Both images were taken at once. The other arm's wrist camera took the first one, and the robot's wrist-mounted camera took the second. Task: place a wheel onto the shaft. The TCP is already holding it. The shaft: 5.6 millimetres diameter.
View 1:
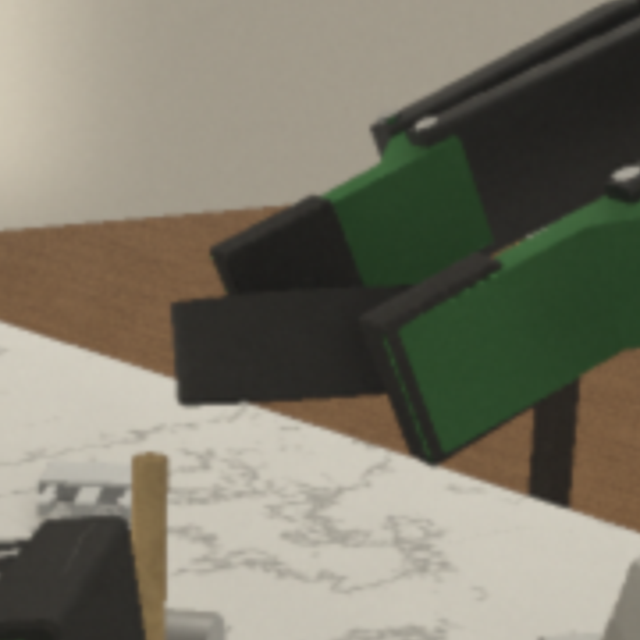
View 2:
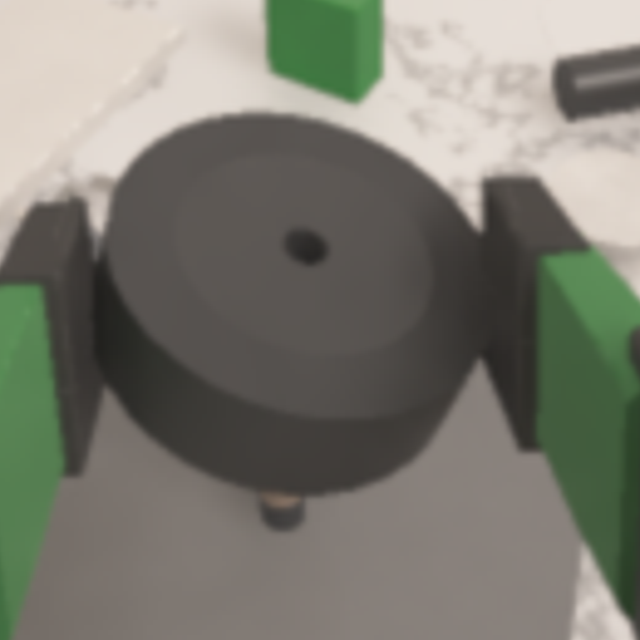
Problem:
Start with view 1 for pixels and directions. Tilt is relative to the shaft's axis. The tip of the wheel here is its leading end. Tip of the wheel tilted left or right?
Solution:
Right
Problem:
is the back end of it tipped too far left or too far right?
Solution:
left
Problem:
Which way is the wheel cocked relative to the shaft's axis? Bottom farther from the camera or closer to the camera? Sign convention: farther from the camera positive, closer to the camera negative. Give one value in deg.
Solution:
-15
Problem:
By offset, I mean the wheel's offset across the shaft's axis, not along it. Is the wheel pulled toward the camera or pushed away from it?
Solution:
pushed
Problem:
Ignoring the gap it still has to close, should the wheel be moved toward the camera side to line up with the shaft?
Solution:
Yes
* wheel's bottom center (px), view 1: (327, 396)
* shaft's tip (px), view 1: (150, 457)
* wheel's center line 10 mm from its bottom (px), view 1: (323, 336)
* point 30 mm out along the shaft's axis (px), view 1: (153, 269)
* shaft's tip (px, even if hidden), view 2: (260, 202)
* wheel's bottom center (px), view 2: (274, 330)
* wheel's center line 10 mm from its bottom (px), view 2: (292, 282)
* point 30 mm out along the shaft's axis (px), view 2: (249, 49)
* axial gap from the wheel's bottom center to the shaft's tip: 7 mm
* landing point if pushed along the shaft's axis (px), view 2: (276, 363)
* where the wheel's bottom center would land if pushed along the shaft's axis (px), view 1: (325, 436)
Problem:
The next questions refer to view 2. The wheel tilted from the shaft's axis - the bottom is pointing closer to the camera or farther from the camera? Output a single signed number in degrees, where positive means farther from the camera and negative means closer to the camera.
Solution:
1
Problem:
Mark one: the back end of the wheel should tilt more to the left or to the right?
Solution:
left
